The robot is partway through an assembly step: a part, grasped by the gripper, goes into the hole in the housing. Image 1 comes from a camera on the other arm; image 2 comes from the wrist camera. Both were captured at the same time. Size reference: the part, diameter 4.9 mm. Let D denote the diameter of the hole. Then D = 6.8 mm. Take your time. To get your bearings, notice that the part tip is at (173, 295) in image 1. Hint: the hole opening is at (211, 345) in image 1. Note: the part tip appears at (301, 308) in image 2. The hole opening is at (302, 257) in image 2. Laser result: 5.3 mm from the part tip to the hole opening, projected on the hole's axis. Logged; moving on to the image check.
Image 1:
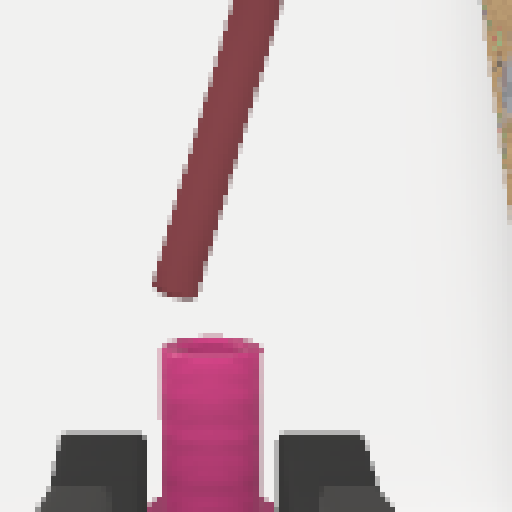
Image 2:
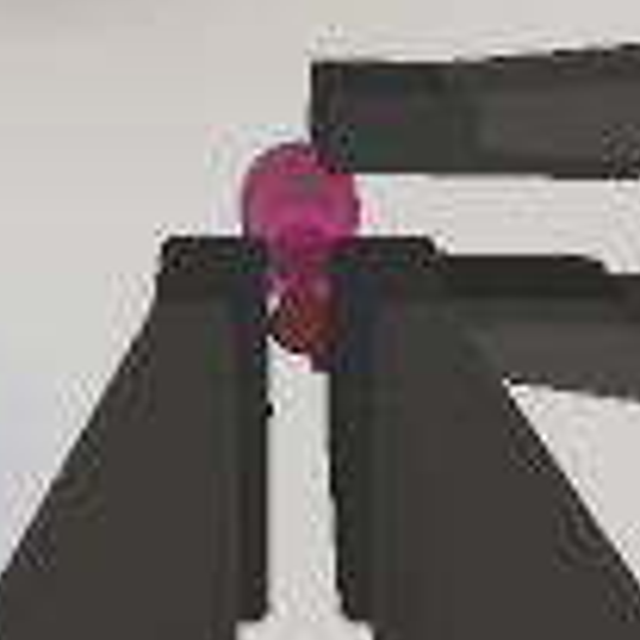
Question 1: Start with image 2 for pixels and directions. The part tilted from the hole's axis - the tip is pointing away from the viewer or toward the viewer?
away
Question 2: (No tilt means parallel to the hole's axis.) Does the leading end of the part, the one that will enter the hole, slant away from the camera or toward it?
away
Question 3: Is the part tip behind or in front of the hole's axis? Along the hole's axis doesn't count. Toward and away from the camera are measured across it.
behind
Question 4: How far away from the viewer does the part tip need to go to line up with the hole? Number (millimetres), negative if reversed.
-4.0
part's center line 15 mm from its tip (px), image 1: (214, 153)
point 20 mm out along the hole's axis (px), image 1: (211, 151)
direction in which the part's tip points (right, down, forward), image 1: [-0.28, 0.93, 0.23]
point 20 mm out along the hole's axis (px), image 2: (305, 315)
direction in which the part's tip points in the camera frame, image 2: [0.00, 0.00, 1.00]
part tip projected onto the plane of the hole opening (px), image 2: (300, 293)
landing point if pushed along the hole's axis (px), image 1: (173, 345)
